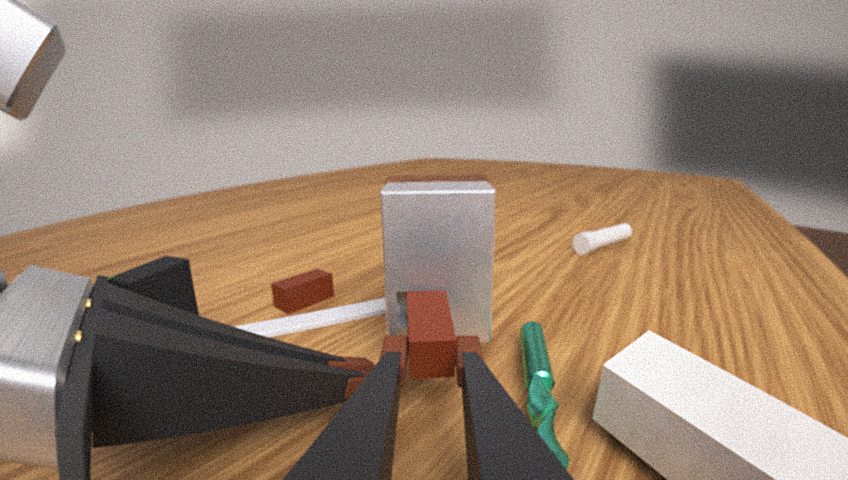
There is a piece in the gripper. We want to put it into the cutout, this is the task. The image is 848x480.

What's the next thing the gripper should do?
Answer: Swing the piece's rear end 4.7 degrees left and 5.9 degrees to the near side, pivoting on its leading end. Move the piece 4.0 mm left and 2.0 mm to the far side. Then push it straight in.
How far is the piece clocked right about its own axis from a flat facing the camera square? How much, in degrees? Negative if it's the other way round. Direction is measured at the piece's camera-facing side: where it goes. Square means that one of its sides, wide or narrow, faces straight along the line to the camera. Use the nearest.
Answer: 6.3
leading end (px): (426, 307)
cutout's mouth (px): (417, 309)
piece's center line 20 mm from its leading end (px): (429, 332)
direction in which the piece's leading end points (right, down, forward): [-0.04, -0.35, 0.94]
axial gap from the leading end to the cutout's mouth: 1.7 mm
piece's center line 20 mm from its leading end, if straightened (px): (425, 327)
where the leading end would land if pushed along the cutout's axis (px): (426, 306)
